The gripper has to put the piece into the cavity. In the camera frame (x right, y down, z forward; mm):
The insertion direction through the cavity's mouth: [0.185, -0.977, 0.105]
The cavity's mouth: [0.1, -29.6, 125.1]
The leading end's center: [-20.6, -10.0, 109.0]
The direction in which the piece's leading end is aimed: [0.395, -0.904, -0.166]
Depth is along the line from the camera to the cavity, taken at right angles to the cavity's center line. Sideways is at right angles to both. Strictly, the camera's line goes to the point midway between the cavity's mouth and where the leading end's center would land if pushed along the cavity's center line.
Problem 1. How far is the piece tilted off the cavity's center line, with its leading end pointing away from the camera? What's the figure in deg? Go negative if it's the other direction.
-17
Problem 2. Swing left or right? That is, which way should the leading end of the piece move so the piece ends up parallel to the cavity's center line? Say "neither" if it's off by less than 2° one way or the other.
left
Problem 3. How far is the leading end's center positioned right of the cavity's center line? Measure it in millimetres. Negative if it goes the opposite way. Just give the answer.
-18.2
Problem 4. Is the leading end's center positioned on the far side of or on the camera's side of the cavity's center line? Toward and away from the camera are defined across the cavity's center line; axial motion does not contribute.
camera's side
